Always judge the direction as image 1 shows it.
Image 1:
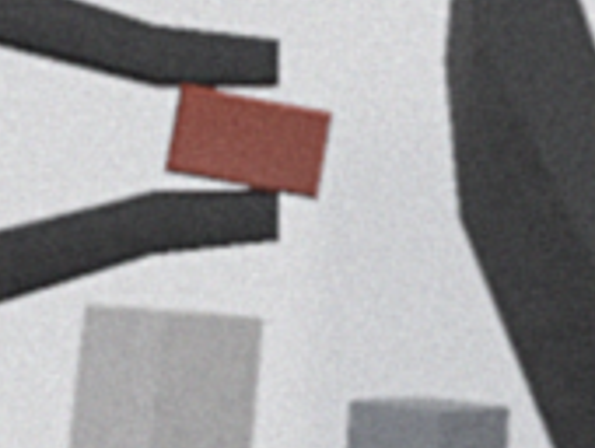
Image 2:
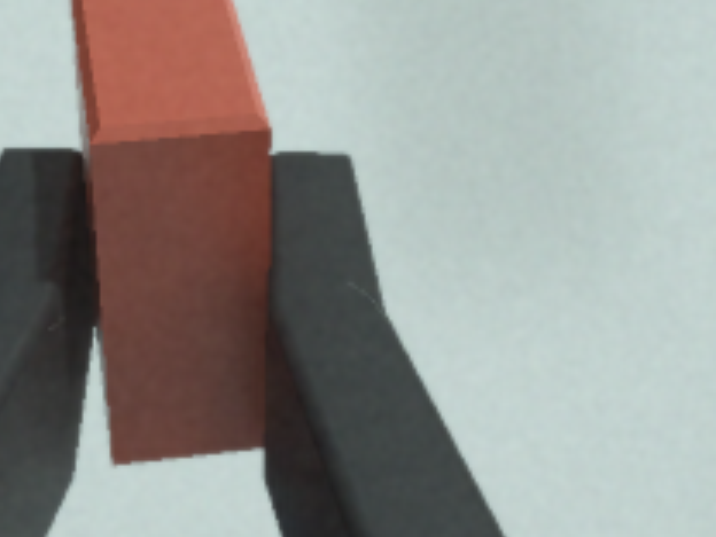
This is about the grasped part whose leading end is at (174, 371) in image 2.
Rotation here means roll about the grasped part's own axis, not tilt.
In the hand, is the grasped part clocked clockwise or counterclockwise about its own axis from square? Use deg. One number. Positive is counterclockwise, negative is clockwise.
-10.0
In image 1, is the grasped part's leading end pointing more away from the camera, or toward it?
toward
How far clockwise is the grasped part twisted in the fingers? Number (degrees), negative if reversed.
10.0
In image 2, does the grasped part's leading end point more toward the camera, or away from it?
away
